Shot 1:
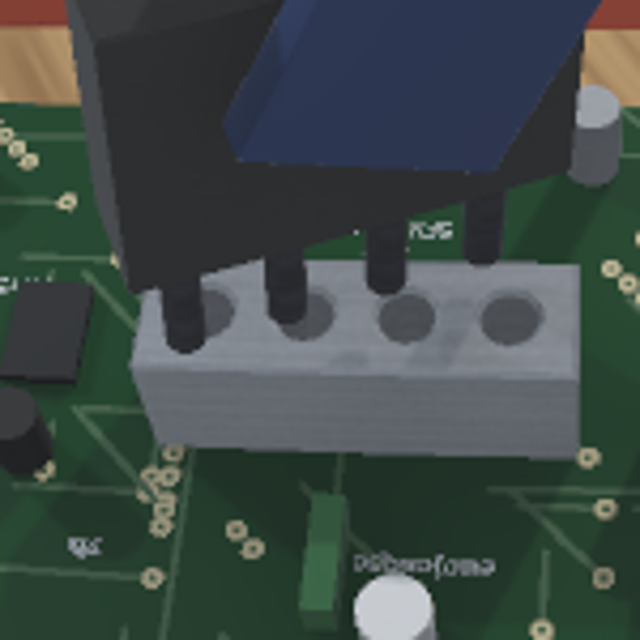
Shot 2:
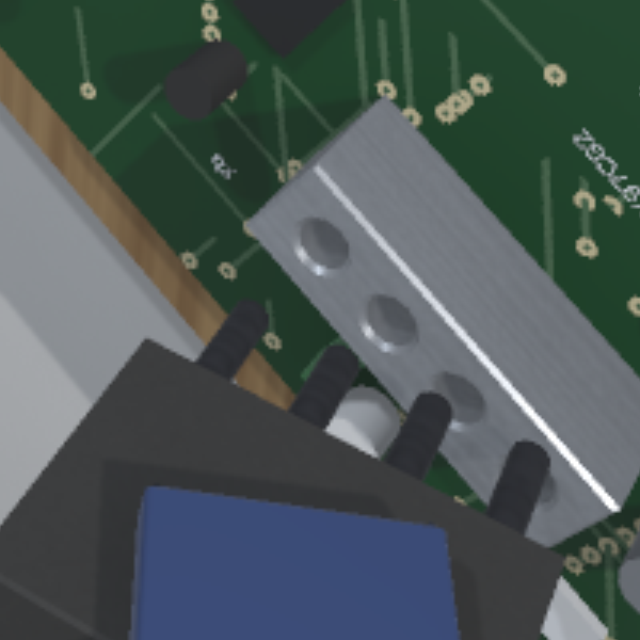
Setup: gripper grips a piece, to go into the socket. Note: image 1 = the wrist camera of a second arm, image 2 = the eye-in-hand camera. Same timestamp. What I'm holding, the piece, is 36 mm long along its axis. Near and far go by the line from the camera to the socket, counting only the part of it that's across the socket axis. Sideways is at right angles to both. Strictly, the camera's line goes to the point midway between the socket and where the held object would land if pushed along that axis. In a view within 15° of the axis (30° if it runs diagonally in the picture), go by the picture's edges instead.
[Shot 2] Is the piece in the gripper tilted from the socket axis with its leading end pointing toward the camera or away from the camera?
Away
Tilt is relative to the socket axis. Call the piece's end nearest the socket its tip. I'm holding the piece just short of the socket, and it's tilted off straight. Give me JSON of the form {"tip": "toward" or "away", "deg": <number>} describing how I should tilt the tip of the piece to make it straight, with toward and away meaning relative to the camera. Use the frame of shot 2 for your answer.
{"tip": "toward", "deg": 4}
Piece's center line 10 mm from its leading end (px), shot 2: (342, 468)
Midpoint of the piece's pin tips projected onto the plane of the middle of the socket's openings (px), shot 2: (408, 357)
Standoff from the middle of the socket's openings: 3.8 mm
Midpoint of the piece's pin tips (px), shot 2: (387, 385)
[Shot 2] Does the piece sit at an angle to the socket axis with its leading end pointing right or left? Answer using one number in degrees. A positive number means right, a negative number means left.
-6
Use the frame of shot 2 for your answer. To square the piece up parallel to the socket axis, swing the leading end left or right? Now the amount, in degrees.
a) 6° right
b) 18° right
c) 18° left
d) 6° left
a
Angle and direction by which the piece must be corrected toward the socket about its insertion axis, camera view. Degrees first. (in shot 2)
26° clockwise
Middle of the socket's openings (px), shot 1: (355, 314)
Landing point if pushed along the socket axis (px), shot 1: (342, 321)
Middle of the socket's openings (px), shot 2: (421, 363)
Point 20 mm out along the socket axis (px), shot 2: (300, 526)
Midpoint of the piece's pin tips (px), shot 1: (336, 294)
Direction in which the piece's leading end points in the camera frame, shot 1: [0.02, 0.72, 0.69]
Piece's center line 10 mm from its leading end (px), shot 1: (335, 207)
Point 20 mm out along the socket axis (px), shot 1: (327, 157)
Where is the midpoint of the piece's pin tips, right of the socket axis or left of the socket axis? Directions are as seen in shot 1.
Left
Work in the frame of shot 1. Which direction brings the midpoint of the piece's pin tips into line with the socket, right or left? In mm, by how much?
1.1 mm right
